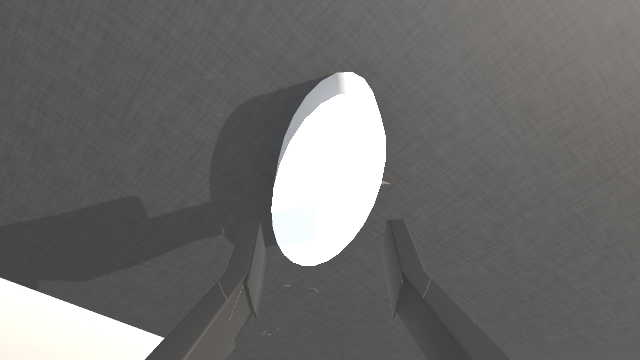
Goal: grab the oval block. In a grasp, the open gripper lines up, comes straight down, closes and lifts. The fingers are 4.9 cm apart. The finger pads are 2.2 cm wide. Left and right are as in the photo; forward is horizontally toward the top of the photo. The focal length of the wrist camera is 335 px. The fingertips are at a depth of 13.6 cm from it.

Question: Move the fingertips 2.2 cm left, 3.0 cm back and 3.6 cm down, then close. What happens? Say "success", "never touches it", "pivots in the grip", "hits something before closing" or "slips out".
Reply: hits something before closing
